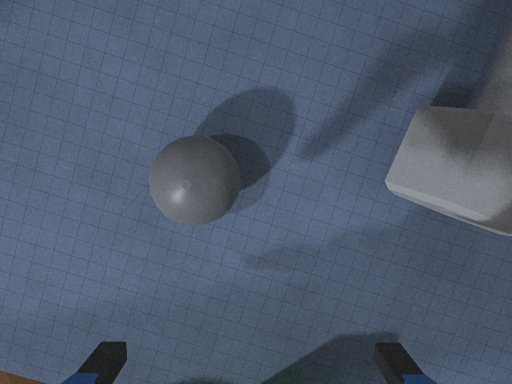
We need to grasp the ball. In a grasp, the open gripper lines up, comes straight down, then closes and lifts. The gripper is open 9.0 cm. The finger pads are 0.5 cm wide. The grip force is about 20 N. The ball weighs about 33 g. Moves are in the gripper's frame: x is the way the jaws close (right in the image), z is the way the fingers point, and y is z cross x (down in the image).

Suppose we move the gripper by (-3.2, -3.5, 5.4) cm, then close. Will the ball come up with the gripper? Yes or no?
No

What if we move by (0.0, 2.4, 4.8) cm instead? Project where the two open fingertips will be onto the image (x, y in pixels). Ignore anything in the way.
(164, 339) and (338, 340)

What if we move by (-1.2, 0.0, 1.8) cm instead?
(115, 325) and (330, 326)
